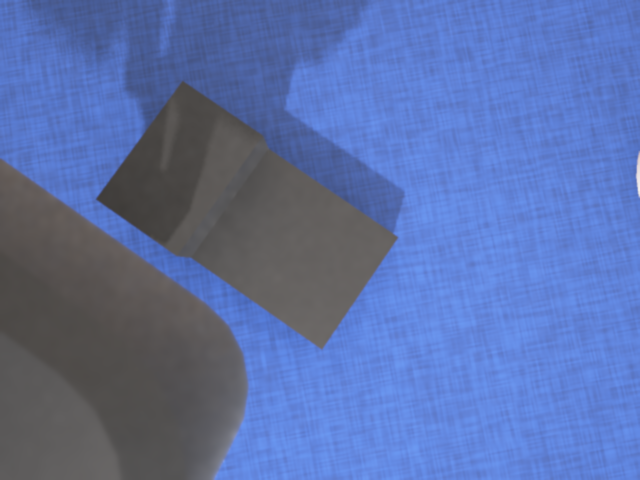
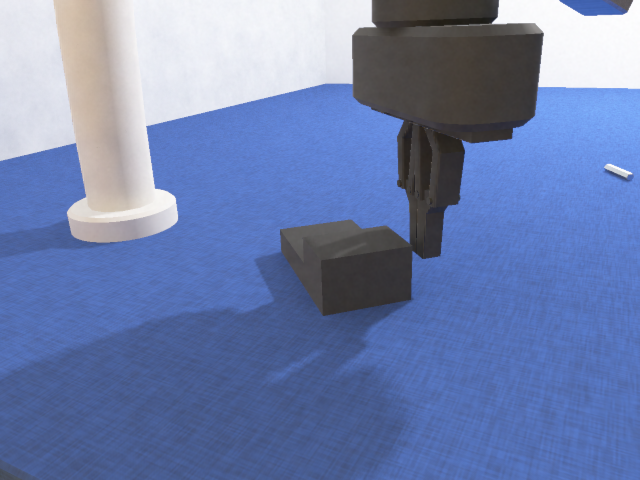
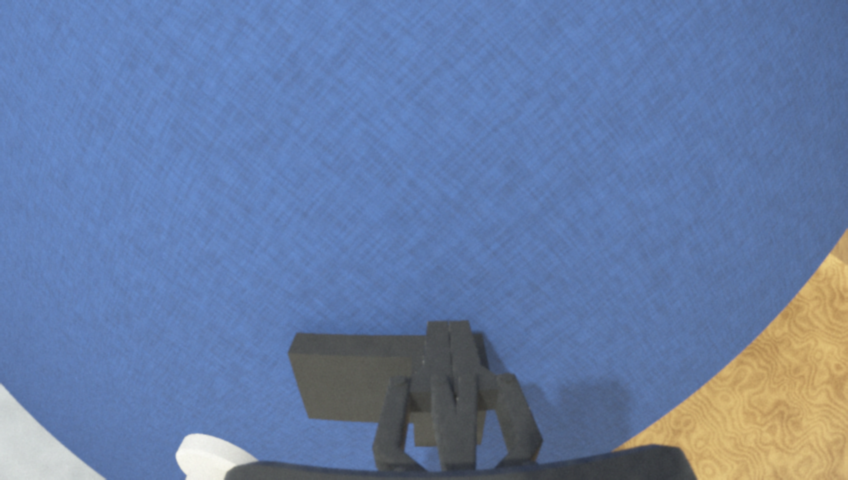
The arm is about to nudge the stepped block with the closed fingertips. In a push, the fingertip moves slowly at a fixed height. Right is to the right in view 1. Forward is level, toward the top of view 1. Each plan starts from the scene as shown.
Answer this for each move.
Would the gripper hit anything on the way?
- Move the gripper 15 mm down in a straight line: No
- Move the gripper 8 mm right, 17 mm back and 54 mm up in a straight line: No
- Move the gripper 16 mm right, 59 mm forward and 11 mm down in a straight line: Yes
